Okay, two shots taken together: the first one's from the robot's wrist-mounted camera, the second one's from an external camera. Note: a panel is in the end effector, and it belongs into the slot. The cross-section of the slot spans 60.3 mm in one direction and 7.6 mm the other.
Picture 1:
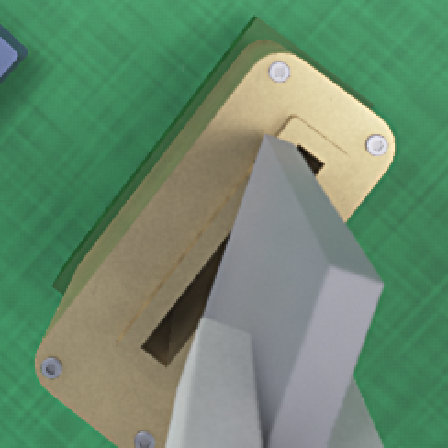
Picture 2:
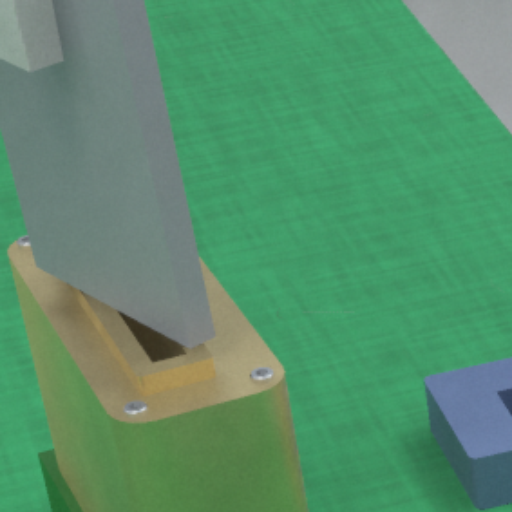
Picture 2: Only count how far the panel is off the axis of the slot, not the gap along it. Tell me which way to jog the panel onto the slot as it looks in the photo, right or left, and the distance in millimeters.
Right, 1.3 millimeters

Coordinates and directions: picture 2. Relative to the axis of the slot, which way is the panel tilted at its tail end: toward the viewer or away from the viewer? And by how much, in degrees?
0°

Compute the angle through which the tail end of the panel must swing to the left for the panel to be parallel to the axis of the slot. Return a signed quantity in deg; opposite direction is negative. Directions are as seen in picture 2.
-1

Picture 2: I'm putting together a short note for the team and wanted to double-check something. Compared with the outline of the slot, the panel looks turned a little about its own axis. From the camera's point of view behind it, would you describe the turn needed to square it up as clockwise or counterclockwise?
Clockwise

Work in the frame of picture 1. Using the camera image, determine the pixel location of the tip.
(237, 260)

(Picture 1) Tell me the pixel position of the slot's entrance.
(232, 256)

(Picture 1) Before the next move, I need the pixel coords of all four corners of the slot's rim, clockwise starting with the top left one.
(298, 143), (325, 164), (166, 367), (140, 347)

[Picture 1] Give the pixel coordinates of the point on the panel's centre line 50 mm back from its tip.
(253, 354)

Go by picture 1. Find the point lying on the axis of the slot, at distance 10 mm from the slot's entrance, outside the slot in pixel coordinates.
(233, 270)

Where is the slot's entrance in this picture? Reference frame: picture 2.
(130, 301)

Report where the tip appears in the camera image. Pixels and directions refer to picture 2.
(123, 301)

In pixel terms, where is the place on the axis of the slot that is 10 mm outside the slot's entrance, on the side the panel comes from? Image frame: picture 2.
(121, 261)

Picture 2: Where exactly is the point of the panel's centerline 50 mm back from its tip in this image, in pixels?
(75, 95)

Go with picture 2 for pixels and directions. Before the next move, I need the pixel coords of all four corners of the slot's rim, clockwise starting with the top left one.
(77, 251), (109, 243), (186, 353), (152, 362)

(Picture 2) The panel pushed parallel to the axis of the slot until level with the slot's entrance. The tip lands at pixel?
(124, 303)

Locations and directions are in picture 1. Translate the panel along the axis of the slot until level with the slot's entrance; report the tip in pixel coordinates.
(237, 259)

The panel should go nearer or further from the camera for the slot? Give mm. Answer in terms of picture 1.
Nearer, 0.7 mm.

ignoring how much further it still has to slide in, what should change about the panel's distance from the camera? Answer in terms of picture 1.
make it closer

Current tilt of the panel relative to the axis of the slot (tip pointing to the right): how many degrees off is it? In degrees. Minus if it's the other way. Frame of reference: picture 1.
-1
